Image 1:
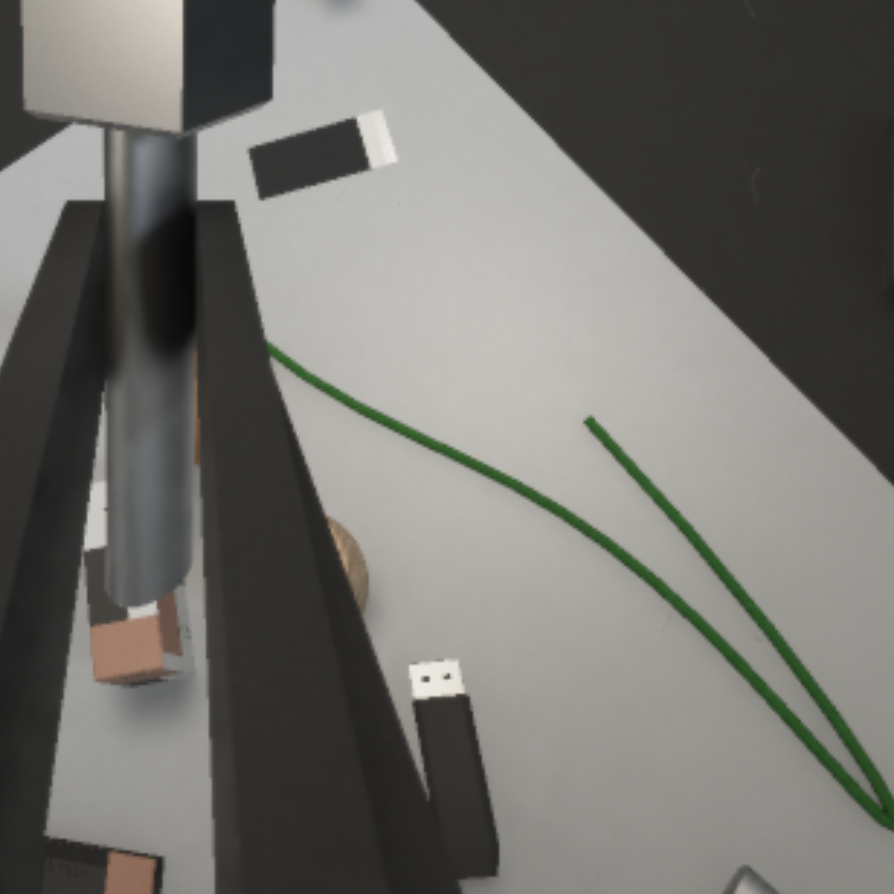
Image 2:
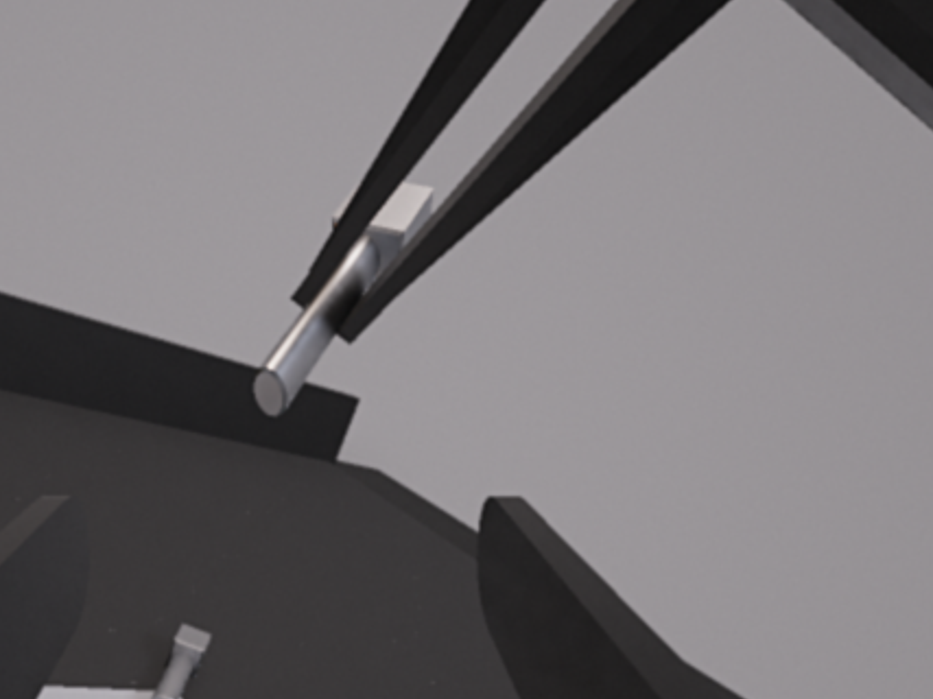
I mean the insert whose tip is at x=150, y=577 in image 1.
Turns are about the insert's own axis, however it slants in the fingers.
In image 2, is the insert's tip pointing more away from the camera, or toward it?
Toward
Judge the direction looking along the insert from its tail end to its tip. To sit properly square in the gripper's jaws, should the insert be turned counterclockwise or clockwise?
Counterclockwise
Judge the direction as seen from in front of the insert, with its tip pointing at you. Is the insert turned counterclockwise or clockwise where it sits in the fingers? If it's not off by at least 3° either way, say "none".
Counterclockwise
